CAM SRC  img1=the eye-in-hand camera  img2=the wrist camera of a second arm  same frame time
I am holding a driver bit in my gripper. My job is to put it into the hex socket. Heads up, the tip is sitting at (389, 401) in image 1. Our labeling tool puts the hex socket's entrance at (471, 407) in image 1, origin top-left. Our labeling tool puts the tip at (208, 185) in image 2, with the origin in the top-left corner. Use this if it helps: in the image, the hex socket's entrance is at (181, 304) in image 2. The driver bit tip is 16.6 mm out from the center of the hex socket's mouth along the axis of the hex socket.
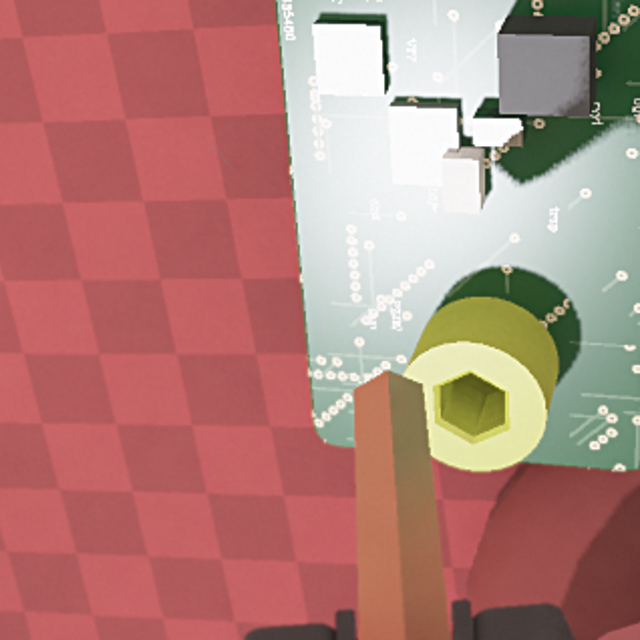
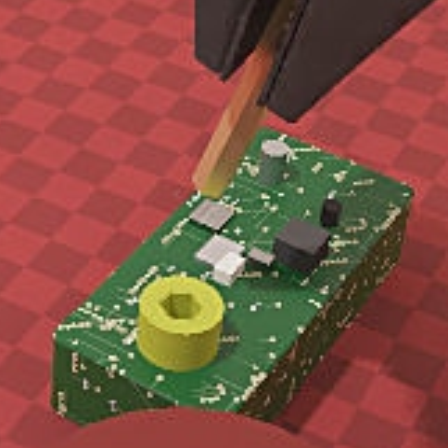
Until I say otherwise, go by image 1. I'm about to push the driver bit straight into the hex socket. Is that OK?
Not yet. Tilt the driver bit's tail end 15° left and 6° farther from the camera, pivoting on its tip. Shift the driver bit 6.8 mm right and 9.4 mm farther from the camera. Then push it straight in.
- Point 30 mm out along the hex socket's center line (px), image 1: (395, 631)
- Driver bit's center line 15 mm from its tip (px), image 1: (397, 518)
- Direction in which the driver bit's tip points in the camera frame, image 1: [-0.08, -0.39, 0.92]
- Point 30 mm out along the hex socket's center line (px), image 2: (198, 161)
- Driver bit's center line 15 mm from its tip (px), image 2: (240, 123)
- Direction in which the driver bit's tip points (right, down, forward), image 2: [-0.24, 0.63, 0.74]
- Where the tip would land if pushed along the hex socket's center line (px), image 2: (199, 261)
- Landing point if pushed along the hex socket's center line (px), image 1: (433, 300)
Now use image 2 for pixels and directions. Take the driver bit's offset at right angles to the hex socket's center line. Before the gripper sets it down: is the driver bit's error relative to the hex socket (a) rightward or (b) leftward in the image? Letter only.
a
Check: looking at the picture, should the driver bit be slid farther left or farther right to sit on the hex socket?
Farther left
